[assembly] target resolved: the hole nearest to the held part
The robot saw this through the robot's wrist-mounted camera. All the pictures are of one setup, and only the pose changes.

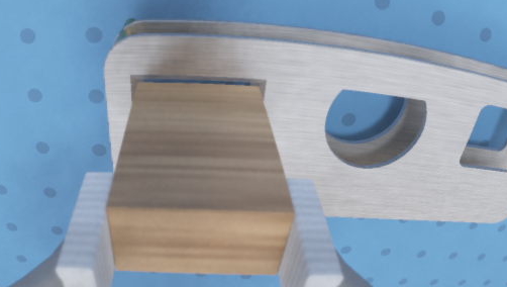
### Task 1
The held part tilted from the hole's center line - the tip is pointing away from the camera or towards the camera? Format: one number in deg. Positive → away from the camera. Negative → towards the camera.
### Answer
0
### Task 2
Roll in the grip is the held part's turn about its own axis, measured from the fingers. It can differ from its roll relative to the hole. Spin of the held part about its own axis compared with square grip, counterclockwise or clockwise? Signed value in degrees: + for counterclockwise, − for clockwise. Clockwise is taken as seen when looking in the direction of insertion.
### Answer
0
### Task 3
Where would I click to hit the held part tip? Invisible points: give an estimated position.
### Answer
(197, 110)
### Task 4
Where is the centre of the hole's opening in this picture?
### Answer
(197, 110)
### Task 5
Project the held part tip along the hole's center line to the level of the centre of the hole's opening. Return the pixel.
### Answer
(197, 110)

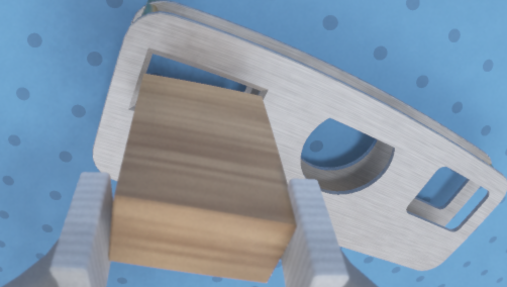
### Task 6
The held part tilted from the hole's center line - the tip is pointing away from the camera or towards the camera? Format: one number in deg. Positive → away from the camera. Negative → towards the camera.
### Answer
0
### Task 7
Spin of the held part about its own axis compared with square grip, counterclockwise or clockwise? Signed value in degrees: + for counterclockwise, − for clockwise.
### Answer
-10
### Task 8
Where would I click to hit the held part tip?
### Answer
(197, 110)
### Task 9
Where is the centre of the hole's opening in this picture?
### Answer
(197, 98)
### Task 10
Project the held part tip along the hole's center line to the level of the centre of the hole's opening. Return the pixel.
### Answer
(197, 98)

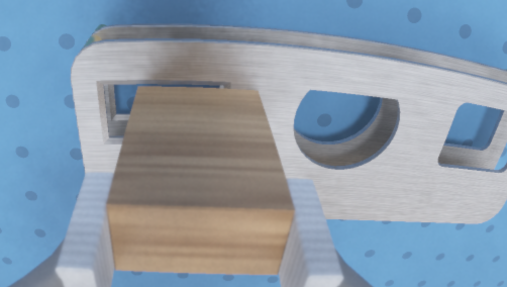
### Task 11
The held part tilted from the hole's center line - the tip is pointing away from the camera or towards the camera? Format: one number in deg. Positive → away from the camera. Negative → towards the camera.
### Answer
2
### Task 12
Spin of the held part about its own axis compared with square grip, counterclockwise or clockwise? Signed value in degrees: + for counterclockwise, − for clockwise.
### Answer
0
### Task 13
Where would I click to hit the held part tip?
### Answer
(197, 114)
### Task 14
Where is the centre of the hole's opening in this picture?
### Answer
(163, 113)
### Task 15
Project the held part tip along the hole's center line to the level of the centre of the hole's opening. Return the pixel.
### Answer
(197, 113)

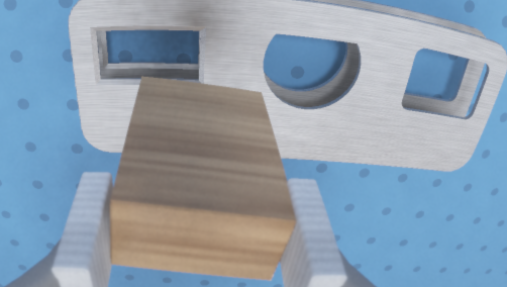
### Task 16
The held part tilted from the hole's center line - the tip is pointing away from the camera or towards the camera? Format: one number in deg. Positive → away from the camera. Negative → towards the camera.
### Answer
0
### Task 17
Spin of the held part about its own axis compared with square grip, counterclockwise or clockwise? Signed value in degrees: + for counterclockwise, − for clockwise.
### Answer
-6
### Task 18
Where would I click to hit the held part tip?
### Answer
(198, 109)
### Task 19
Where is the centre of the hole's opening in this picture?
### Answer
(148, 56)
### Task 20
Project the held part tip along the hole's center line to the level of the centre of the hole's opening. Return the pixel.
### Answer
(197, 74)

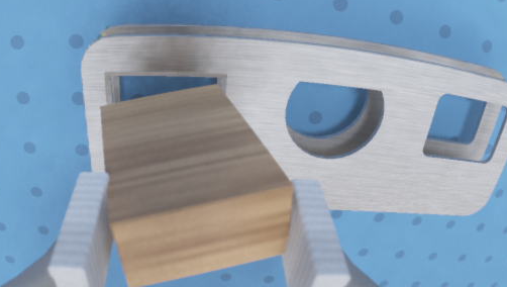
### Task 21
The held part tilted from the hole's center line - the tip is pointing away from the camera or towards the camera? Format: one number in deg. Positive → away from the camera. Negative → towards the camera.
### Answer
2
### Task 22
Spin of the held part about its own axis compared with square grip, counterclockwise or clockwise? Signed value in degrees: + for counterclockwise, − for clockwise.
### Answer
8
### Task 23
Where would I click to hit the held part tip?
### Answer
(163, 120)
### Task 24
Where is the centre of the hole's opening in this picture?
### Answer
(165, 103)
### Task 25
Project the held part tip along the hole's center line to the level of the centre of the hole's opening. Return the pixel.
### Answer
(165, 104)

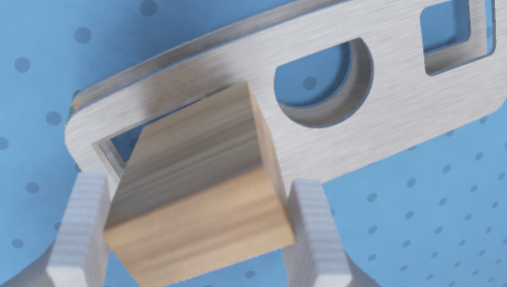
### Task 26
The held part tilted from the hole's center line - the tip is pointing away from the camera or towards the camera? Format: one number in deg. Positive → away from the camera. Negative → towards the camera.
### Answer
8
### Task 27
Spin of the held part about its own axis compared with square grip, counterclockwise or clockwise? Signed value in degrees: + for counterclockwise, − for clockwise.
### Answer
29
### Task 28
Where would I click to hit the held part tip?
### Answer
(207, 128)
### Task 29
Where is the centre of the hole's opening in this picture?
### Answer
(160, 146)
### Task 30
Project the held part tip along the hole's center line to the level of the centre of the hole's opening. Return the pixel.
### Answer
(204, 121)
